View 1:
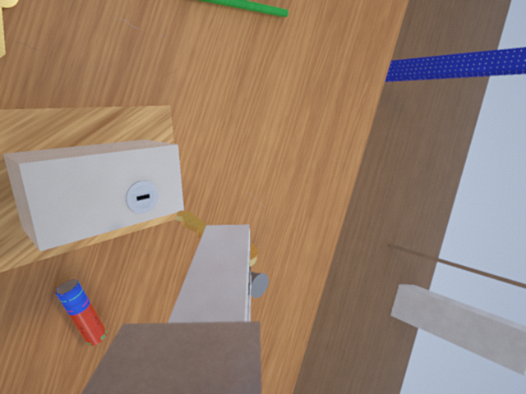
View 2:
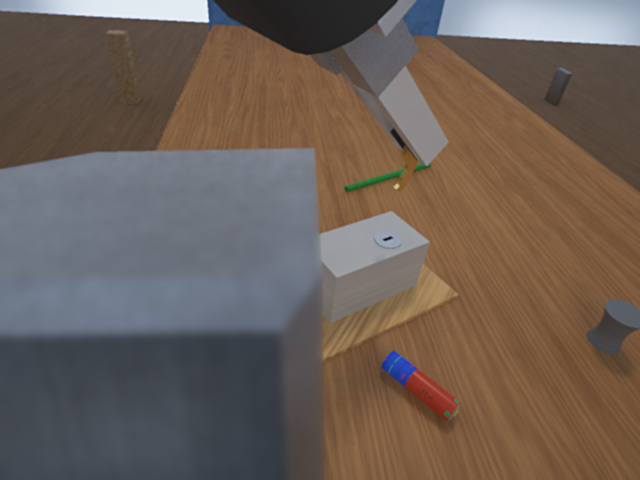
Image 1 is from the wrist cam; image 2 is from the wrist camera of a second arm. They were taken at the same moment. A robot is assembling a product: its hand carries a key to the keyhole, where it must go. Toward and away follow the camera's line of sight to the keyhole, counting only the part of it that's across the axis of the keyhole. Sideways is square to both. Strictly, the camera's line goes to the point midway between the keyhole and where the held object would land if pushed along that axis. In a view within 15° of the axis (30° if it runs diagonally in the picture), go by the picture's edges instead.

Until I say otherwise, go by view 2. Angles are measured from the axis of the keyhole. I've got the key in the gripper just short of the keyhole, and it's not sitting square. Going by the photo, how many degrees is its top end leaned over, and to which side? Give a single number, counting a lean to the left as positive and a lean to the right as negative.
-11°
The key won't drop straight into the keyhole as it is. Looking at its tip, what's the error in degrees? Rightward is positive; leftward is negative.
-11°
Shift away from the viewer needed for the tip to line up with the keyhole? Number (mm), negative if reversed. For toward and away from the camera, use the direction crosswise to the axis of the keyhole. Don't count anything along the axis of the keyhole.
0
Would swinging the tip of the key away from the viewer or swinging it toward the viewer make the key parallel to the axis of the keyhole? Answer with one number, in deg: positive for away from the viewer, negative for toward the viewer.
-9
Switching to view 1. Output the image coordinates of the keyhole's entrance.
[143, 197]
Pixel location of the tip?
[179, 213]
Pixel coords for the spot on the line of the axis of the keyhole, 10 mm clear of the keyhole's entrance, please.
[151, 200]
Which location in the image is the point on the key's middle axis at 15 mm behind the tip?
[197, 227]
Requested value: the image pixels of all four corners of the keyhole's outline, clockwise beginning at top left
[136, 196], [149, 193], [150, 198], [136, 201]
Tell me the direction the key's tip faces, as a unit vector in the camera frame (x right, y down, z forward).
[-0.71, -0.42, 0.57]
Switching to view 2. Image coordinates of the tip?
[397, 190]
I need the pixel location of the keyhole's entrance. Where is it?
[387, 238]
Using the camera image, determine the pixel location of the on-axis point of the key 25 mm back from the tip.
[412, 161]
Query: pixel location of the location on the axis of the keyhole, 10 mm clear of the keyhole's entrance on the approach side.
[390, 228]
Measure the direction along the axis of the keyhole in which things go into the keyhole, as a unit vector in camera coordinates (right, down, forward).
[-0.07, 0.78, 0.62]
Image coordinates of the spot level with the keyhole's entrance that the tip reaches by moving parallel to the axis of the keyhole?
[386, 238]
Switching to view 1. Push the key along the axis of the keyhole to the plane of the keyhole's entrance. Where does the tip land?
[141, 197]
